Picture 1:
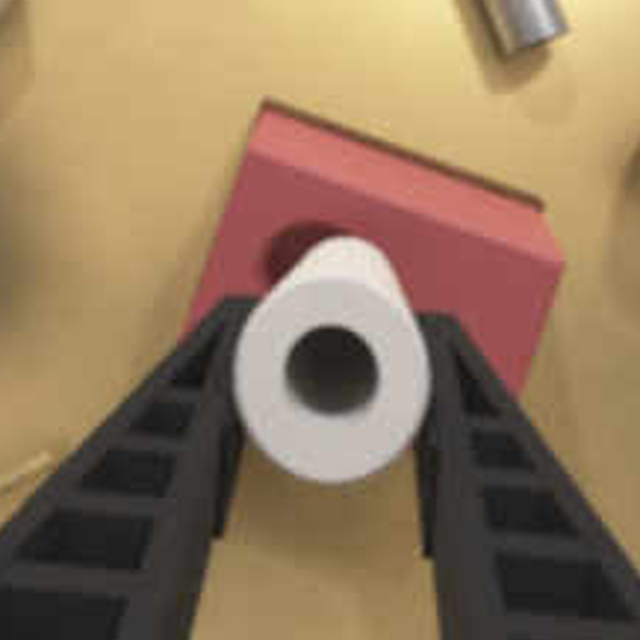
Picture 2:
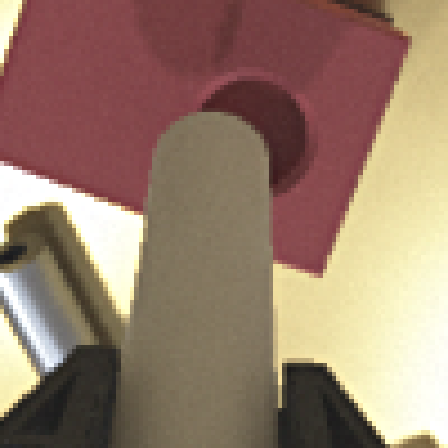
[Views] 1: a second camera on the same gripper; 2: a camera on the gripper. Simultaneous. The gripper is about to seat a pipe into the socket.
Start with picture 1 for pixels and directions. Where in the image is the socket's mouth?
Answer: (312, 280)
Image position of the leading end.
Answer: (345, 292)
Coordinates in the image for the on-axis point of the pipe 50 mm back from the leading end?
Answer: (338, 330)
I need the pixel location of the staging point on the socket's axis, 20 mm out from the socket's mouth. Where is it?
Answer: (306, 328)
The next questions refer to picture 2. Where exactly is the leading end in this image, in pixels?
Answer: (210, 163)
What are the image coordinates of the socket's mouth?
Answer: (250, 136)
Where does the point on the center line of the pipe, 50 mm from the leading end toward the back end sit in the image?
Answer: (198, 377)
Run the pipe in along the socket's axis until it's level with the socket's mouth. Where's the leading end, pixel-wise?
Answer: (212, 149)
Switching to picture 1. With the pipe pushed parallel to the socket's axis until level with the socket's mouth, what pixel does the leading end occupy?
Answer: (346, 268)
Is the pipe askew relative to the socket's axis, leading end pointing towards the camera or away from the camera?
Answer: Away
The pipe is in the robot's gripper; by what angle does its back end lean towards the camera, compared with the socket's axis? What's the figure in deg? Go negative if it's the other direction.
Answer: 16.1
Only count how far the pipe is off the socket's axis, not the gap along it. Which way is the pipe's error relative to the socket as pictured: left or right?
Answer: Right
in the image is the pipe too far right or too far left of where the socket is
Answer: too far right
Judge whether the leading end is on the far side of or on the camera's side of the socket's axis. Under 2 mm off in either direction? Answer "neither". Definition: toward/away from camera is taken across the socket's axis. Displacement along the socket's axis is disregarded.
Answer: Camera's side
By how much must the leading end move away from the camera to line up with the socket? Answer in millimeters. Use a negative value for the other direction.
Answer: 2.7
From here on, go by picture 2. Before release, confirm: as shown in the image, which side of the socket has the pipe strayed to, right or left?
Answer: Left
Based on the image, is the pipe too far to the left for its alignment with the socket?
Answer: Yes
